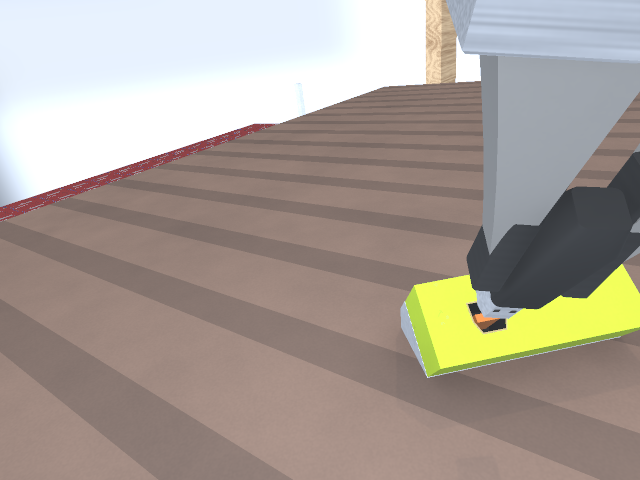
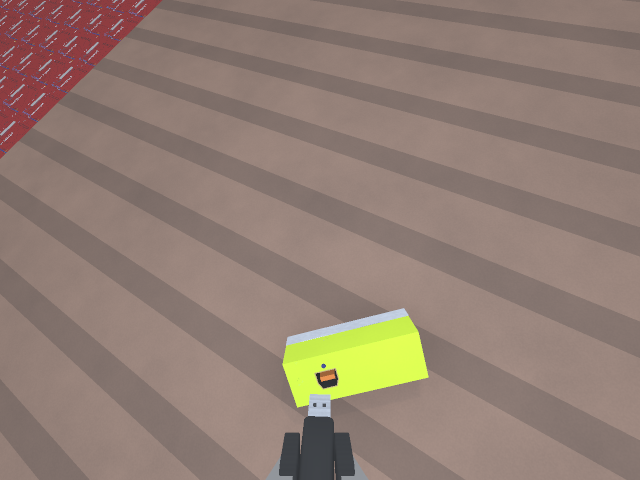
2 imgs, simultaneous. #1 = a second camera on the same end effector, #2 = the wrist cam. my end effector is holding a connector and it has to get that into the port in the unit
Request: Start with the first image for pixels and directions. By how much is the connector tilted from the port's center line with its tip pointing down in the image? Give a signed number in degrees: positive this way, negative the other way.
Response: 0
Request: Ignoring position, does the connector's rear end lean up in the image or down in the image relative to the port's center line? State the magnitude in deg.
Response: 0°
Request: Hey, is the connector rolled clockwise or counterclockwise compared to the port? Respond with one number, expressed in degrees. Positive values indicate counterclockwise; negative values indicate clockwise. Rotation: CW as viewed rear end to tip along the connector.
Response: -16
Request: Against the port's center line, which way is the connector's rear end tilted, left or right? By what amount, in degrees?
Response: 2° left
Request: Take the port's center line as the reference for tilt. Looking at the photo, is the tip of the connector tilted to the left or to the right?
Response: To the right.
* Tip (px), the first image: (494, 303)
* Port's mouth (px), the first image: (488, 315)
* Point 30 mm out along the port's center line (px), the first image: (544, 272)
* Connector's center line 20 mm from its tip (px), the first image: (529, 271)
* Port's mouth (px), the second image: (327, 379)
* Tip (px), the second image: (320, 401)
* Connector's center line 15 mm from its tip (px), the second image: (318, 434)
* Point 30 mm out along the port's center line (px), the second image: (329, 439)
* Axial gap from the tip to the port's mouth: 12.3 mm
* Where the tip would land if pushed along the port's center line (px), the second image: (320, 380)
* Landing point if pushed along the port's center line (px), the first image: (476, 317)
